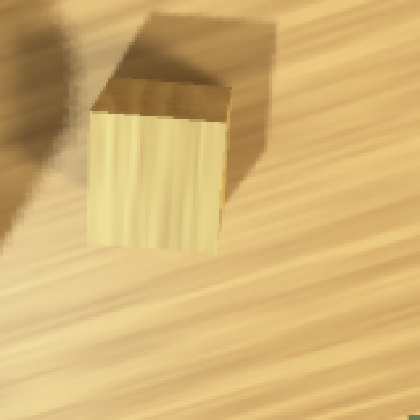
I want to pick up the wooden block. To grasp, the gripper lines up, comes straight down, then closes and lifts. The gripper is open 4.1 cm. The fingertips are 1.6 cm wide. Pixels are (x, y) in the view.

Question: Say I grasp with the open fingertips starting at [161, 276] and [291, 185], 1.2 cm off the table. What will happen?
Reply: It slips out as the fingers close.
